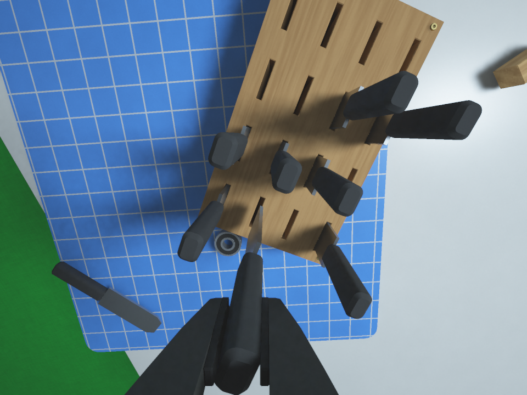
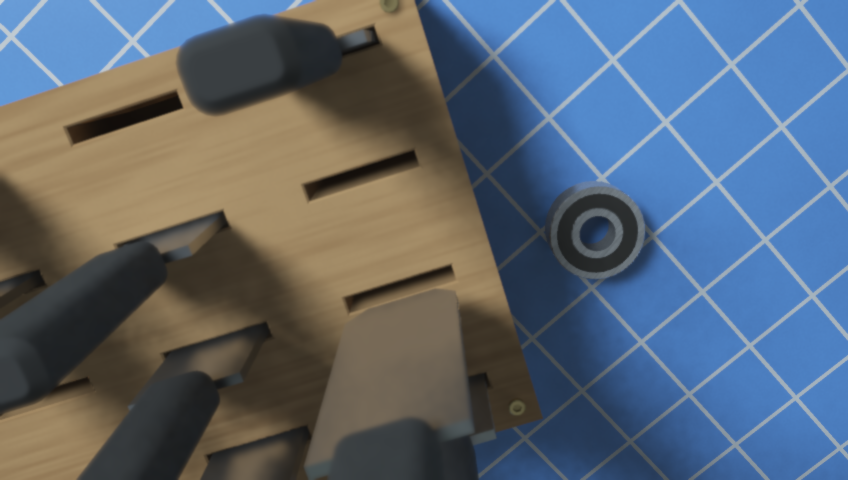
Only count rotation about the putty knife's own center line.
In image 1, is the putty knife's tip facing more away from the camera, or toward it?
Away
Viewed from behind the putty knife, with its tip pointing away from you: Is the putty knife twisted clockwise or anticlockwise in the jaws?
Clockwise
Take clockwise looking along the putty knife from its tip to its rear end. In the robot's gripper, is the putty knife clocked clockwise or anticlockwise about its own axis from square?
Anticlockwise
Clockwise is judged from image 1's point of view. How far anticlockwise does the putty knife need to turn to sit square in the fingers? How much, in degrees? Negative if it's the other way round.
21.3
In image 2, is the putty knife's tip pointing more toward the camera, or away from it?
Away
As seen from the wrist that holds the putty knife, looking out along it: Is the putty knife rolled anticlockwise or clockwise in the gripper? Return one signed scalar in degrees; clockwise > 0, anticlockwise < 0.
21.3
